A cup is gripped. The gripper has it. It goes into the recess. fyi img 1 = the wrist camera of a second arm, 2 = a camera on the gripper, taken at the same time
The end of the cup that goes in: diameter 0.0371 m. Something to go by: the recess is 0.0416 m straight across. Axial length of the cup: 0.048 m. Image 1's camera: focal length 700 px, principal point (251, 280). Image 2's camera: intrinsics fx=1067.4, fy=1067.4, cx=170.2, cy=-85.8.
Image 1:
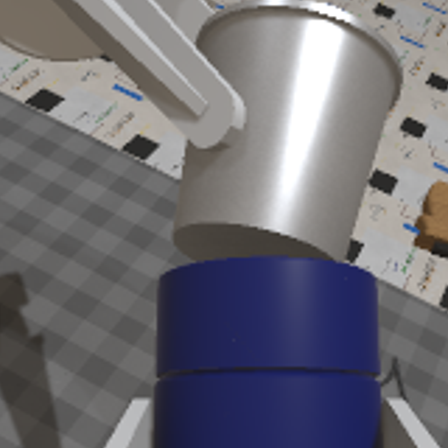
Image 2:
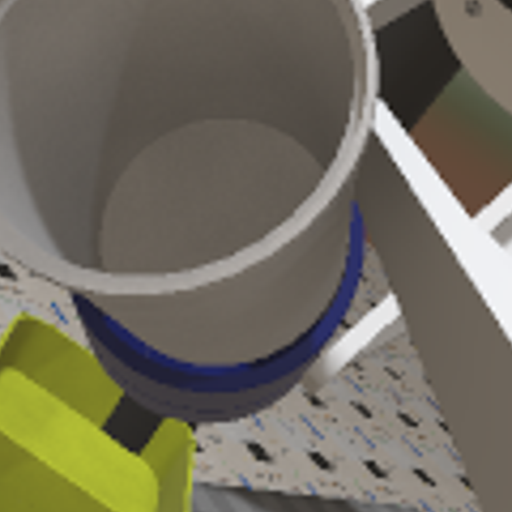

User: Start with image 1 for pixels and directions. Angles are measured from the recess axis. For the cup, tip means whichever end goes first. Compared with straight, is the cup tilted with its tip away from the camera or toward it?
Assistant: It's tilted with its tip toward the camera.
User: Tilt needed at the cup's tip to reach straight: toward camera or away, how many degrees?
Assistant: Away, 5°
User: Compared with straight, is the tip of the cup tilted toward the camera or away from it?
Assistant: The tip is tilted 5° toward the camera.
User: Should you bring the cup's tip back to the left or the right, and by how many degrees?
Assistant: The right, 12°
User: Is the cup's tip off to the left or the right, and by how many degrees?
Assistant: The left, 12°
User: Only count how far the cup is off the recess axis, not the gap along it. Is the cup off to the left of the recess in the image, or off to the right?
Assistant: It's off to the left.
